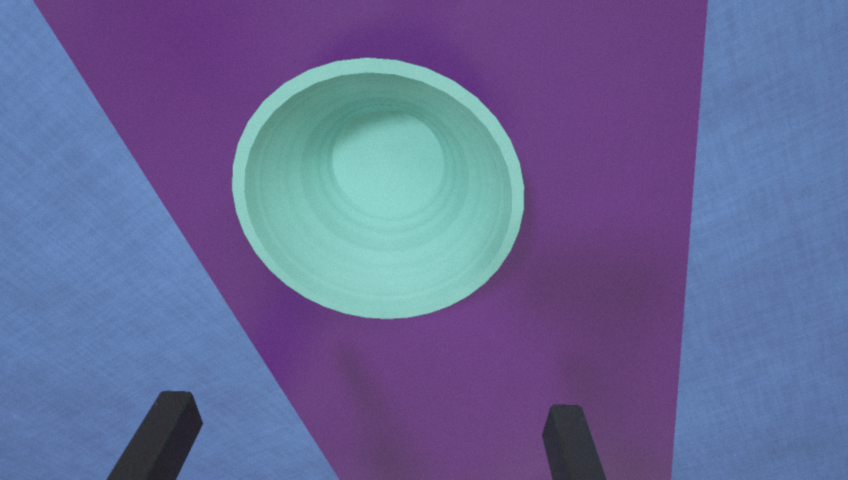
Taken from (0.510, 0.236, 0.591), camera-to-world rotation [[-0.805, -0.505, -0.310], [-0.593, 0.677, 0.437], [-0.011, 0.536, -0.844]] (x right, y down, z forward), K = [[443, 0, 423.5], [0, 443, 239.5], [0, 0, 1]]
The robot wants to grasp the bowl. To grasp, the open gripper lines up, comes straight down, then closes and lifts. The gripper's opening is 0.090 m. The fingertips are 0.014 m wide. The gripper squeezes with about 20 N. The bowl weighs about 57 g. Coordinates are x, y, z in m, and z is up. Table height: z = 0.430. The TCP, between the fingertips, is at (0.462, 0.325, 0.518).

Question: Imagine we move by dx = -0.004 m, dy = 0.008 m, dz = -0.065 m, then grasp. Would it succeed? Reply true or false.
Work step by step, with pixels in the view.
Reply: Open fingertips: (273, 280) and (501, 289)
Their height above the table: 0.023 m
Way in: clear.
The fingers overlap it by 0.017 m from their tips.
They meet a corner or a slope.
That's too steep for friction to hold.
Answer: false
